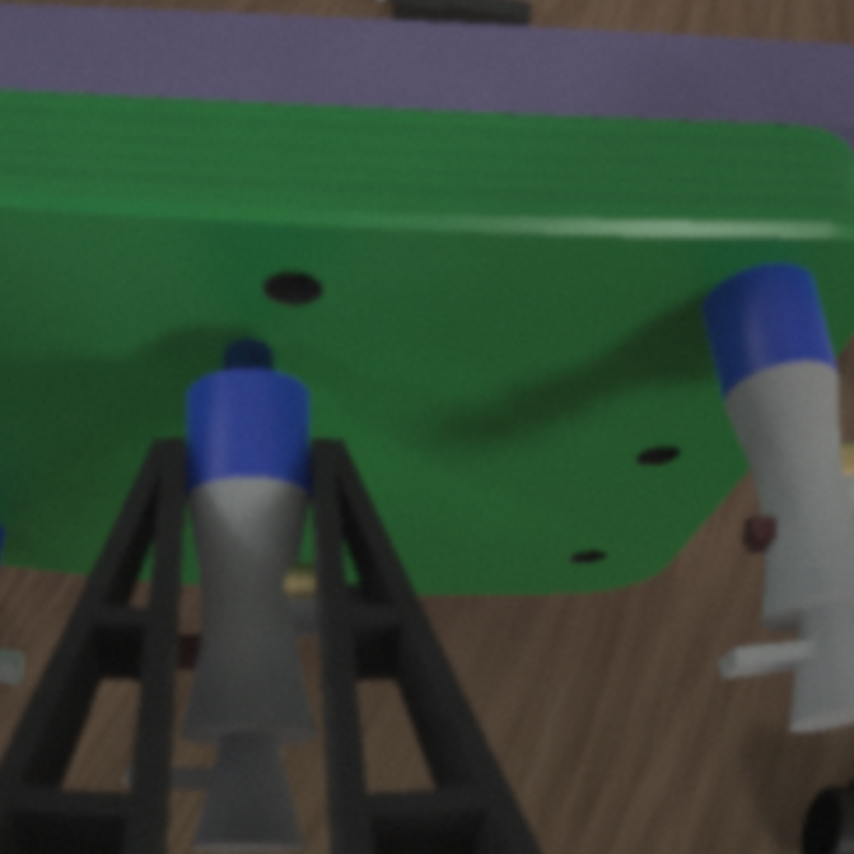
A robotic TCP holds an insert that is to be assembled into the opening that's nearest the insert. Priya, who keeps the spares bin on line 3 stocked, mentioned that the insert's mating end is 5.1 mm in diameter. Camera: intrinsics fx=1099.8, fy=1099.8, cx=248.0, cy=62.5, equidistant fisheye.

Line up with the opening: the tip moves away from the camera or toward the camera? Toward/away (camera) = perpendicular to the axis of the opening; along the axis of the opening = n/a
Toward

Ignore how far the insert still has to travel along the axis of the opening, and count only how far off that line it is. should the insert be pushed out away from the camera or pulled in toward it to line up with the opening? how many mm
pulled in toward the camera, 7.9 mm

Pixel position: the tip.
(248, 350)

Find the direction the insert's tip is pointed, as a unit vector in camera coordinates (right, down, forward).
[0.00, -0.69, 0.72]

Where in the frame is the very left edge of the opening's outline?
(263, 287)

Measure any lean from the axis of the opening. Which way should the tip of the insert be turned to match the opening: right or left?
Right

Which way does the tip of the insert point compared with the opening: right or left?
Left

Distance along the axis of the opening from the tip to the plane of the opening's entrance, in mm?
2.1 mm

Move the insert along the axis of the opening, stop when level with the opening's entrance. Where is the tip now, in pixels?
(249, 332)

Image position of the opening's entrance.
(292, 288)
